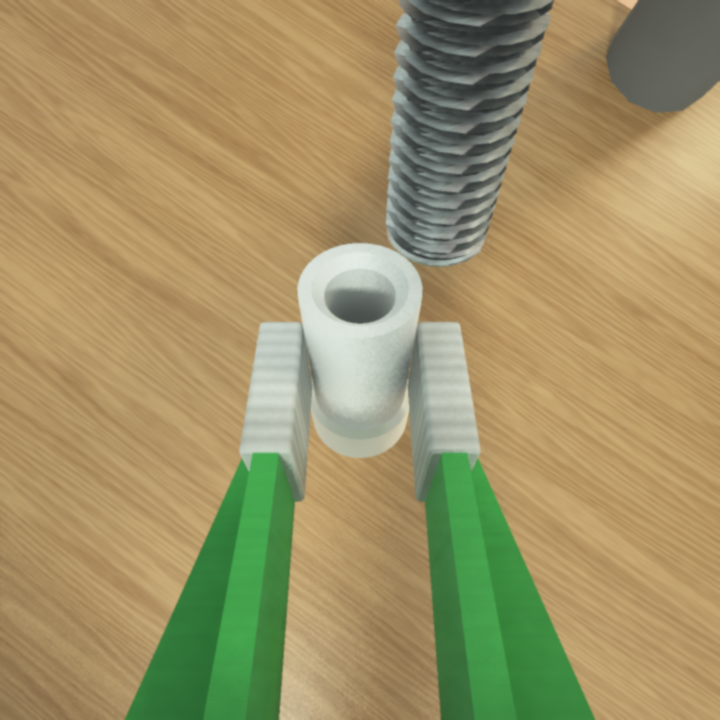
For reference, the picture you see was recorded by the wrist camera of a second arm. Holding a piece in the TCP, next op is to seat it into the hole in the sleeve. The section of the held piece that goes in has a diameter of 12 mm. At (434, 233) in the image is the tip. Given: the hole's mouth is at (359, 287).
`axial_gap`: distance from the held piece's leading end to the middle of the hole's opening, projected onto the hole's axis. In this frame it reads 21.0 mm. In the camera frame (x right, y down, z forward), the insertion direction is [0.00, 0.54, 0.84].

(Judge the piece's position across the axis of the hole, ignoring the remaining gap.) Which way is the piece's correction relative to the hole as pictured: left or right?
Left
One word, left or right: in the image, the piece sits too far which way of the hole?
right
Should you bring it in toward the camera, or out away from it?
Out away from it
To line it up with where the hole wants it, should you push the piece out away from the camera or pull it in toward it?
Push out
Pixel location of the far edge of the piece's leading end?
(435, 201)
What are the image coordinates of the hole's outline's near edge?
(356, 316)
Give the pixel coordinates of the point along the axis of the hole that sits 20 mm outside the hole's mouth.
(359, 185)
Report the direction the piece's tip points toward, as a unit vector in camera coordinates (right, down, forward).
[0.00, 0.54, 0.84]
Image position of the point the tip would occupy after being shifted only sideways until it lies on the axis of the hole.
(359, 178)
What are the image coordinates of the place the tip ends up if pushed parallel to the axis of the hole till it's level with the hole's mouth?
(416, 336)
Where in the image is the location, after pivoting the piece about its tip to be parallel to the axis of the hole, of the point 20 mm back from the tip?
(468, 45)
